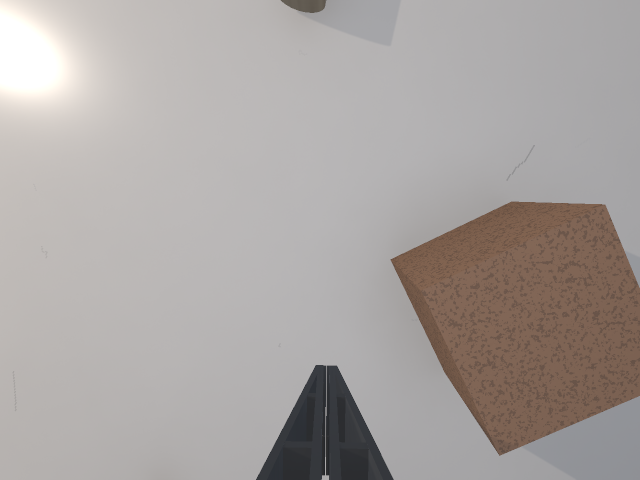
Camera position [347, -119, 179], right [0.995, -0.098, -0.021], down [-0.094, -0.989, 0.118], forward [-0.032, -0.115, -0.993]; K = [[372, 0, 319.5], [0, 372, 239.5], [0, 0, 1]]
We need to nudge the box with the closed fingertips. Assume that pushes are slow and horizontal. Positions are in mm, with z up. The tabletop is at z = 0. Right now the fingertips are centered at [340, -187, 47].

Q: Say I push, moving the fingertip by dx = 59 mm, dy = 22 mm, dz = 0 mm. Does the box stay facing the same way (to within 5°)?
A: No.

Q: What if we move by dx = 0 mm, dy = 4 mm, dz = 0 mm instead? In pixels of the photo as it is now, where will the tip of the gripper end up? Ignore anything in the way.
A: [325, 369]

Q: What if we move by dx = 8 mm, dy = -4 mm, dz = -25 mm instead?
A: [345, 358]

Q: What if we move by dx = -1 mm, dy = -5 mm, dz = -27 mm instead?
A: [326, 360]

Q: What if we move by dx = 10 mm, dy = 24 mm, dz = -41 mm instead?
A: [342, 287]

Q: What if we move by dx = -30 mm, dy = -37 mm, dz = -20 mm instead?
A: [266, 442]

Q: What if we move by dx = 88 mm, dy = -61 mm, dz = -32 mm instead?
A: [525, 454]
